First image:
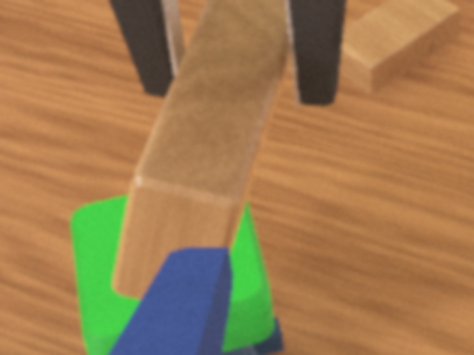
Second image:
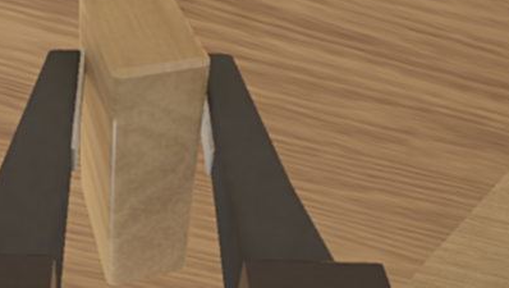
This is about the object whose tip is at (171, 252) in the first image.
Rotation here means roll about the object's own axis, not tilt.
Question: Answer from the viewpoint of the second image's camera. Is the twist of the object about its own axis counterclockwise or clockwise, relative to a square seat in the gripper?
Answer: Counterclockwise
